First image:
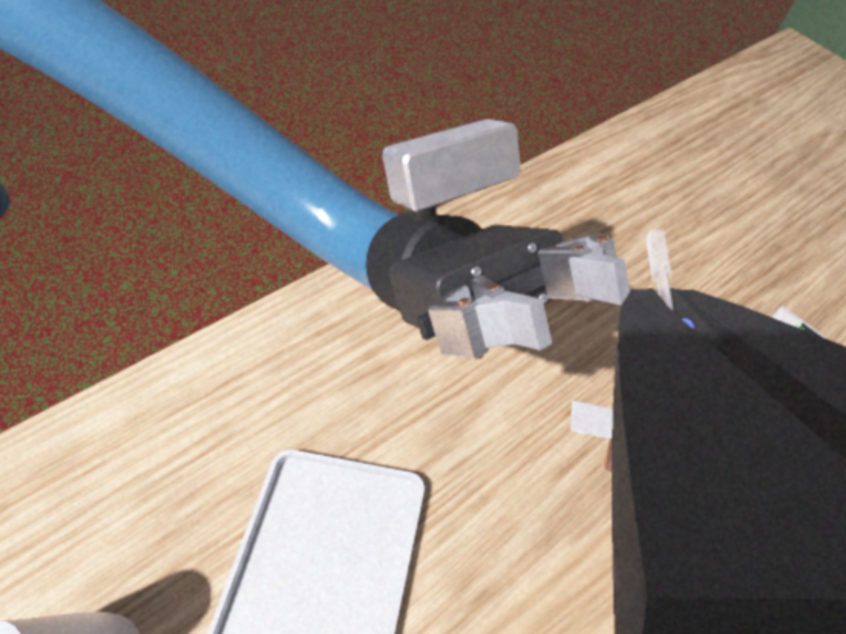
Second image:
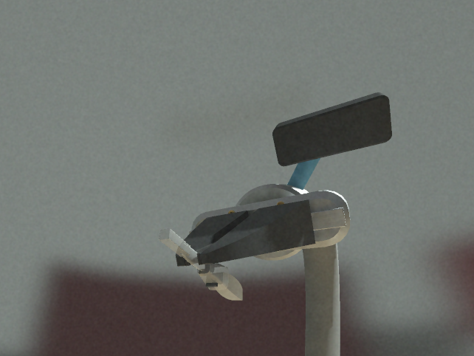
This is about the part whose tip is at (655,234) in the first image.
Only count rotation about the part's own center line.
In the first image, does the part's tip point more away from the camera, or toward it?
away
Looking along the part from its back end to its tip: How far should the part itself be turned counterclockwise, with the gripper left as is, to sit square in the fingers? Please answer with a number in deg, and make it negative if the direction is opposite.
0
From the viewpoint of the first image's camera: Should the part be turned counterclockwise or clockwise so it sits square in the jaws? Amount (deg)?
0°
